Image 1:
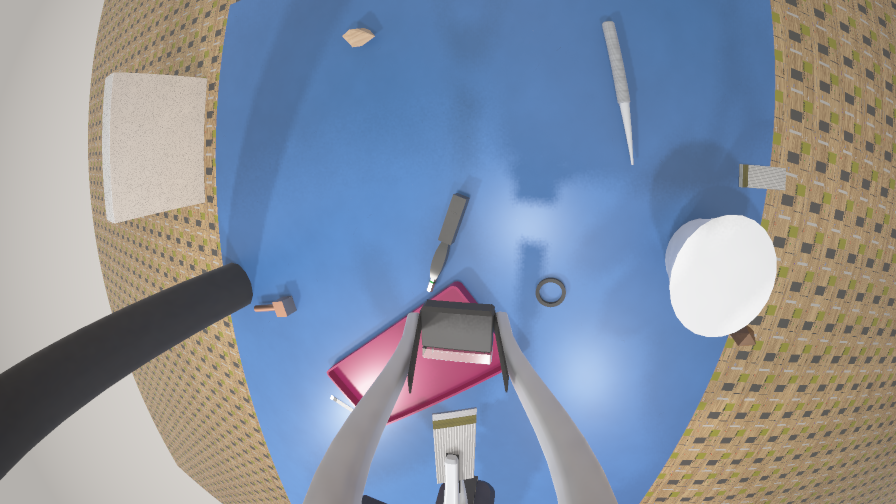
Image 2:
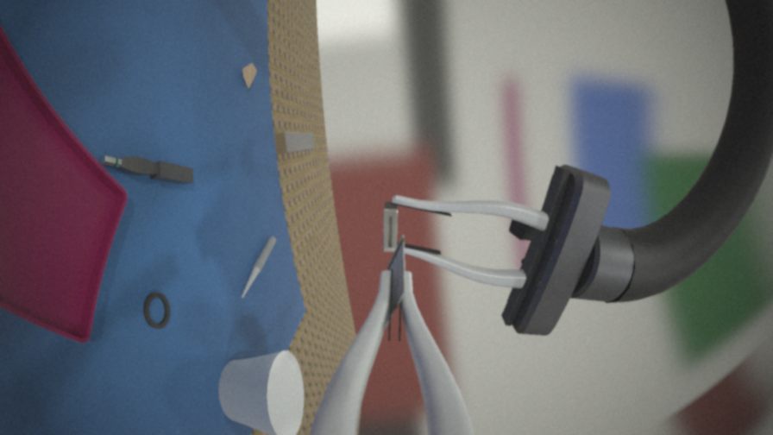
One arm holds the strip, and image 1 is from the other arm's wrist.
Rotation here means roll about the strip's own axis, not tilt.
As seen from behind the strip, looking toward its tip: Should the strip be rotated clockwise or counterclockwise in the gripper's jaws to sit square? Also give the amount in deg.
23° counterclockwise
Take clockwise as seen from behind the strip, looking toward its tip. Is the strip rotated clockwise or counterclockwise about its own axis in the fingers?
Clockwise
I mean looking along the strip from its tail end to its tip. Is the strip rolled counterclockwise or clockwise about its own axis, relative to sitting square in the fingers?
Clockwise
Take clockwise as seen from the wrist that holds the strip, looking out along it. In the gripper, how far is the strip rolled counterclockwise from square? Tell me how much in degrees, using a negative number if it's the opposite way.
-23
